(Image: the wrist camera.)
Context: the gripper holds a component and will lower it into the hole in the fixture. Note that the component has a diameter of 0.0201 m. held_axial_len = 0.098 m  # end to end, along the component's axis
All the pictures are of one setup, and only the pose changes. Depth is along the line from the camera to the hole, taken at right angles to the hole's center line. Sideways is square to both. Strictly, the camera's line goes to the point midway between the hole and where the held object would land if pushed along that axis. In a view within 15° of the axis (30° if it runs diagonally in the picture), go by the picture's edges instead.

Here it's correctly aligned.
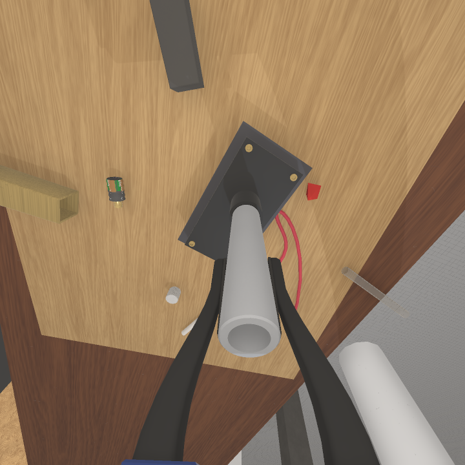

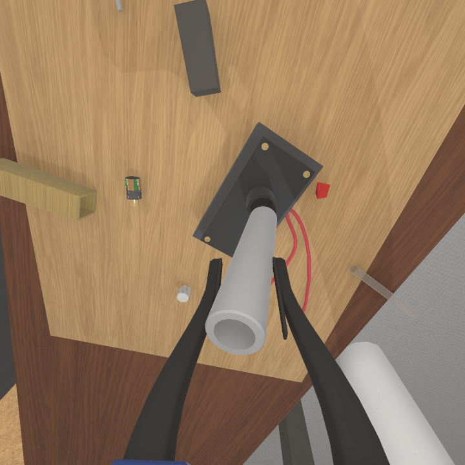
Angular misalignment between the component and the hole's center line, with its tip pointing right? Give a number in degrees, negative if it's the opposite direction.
10.1
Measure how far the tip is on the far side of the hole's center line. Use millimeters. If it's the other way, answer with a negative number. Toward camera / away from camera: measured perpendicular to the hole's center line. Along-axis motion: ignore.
2.3
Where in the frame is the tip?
[263, 219]
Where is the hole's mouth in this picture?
[262, 210]
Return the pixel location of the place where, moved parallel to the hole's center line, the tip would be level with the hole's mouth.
[261, 213]
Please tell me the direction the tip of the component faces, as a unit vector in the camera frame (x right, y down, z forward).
[0.22, -0.42, 0.88]

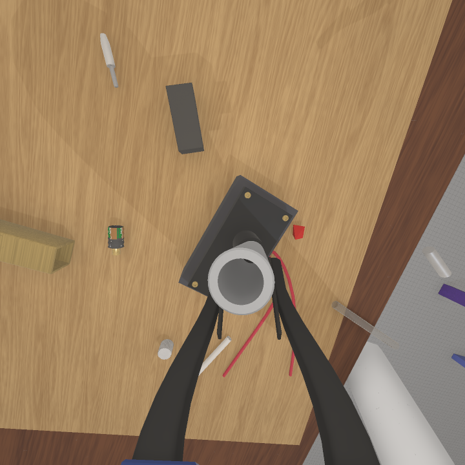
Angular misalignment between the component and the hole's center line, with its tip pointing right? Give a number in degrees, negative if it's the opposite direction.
3.9
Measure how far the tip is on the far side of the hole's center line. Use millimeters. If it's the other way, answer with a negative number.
-3.9
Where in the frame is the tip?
[251, 254]
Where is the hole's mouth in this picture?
[250, 252]
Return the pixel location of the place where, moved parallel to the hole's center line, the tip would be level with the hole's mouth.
[248, 248]
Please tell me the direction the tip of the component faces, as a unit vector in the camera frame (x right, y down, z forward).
[0.11, 0.03, 0.99]

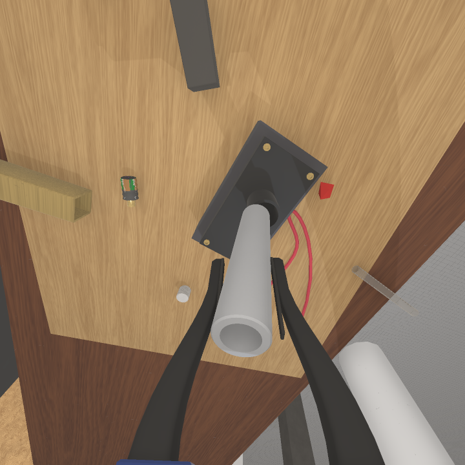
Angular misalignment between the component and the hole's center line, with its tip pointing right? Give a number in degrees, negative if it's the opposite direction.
5.8
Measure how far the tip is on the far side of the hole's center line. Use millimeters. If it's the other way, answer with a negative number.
-1.5
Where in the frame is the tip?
[255, 217]
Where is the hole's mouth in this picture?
[264, 215]
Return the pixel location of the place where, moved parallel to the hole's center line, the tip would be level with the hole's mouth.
[255, 215]
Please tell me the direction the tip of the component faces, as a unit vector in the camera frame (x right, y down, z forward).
[0.14, -0.45, 0.88]
